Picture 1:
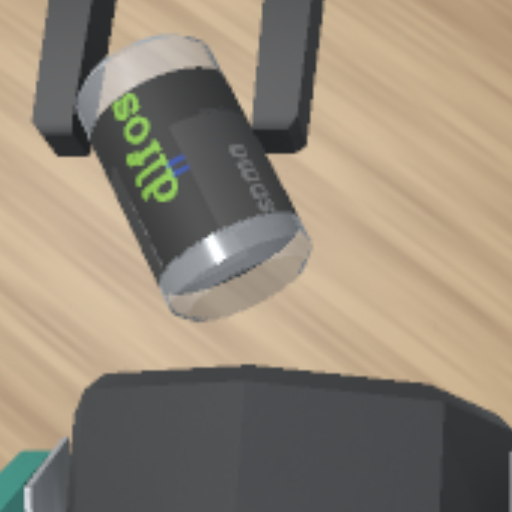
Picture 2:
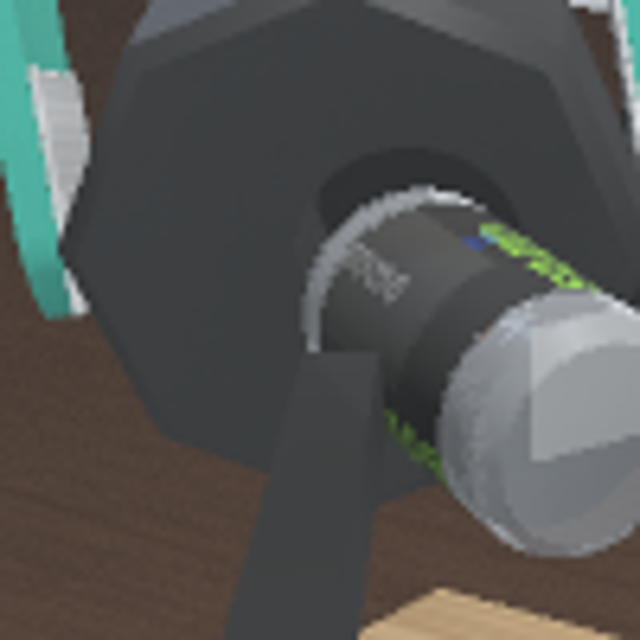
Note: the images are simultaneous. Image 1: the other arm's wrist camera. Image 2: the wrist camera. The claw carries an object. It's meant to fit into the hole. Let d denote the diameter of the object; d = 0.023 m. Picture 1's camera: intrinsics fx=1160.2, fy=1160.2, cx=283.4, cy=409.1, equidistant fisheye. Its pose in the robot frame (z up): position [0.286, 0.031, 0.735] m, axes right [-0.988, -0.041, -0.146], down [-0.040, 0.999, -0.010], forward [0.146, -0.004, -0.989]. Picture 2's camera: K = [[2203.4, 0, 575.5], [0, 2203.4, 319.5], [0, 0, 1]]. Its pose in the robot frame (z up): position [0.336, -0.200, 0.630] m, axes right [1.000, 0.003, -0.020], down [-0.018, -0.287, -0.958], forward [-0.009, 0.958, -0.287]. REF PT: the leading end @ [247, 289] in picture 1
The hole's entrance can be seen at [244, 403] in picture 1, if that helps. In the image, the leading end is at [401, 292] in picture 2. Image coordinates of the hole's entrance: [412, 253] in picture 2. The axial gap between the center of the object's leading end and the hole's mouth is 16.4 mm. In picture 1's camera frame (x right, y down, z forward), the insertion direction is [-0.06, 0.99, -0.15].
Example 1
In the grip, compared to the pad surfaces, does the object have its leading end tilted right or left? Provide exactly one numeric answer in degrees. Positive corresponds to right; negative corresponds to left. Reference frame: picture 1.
29.3
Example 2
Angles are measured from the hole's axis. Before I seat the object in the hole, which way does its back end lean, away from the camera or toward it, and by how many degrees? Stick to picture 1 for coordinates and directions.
Away from the camera, by 4.2 degrees.
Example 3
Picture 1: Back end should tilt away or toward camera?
toward
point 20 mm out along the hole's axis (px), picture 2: [399, 334]
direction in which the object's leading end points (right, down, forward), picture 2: [-0.49, -0.34, 0.80]
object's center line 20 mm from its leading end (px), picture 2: [492, 363]
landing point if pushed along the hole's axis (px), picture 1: [239, 400]
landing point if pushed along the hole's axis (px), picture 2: [412, 228]
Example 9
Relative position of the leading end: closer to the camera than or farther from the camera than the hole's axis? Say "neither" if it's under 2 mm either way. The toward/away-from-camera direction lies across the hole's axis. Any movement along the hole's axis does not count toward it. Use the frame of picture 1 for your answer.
closer
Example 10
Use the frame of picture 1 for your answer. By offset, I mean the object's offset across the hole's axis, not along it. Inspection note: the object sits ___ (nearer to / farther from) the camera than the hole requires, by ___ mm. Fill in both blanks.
Nearer to, 2.9 mm
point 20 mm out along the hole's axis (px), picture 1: [253, 271]
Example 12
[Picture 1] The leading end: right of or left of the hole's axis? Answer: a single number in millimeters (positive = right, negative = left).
-0.7
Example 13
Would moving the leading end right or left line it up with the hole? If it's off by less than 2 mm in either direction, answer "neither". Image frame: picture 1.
neither
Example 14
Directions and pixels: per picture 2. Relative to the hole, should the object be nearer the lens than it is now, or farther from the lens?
Farther
